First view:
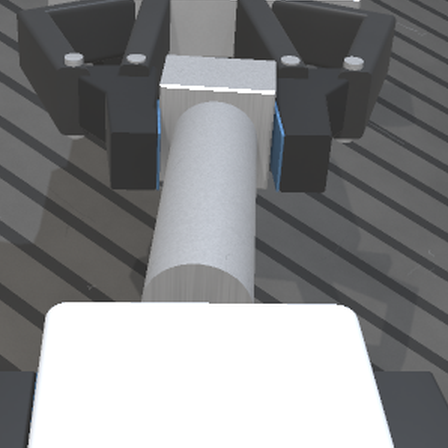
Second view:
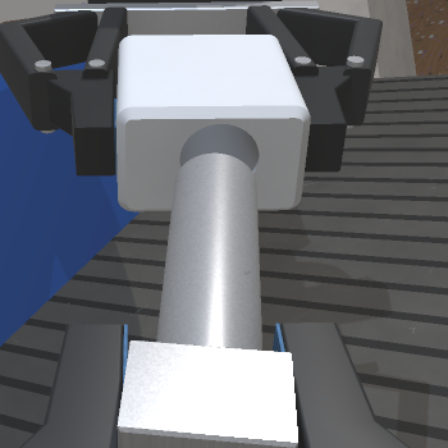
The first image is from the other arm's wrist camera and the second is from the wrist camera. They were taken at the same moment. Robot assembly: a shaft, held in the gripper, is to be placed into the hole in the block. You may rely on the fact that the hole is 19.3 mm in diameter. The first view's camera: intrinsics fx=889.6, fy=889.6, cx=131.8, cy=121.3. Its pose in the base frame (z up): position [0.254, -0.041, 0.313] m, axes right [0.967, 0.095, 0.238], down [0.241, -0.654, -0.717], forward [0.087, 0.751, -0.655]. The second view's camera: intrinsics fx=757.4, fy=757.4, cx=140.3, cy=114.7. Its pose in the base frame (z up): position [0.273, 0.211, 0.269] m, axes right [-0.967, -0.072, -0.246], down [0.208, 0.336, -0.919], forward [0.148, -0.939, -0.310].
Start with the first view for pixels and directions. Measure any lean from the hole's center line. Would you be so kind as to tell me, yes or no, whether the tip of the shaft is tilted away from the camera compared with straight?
No
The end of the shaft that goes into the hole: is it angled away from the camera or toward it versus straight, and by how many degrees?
Toward the camera, 4°
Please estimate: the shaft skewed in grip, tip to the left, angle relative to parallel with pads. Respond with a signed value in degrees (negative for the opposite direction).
6
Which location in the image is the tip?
(197, 308)
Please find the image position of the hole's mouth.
(187, 356)
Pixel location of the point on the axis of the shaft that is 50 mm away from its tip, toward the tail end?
(212, 156)
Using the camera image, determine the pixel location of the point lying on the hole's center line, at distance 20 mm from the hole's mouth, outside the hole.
(183, 270)
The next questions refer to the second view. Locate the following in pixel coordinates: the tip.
(215, 186)
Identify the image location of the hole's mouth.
(219, 158)
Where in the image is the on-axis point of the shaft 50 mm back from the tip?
(208, 360)
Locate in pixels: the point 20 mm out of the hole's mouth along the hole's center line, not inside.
(228, 207)
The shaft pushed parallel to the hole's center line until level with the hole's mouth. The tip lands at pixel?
(210, 160)
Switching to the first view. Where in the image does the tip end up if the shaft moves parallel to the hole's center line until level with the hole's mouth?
(200, 359)
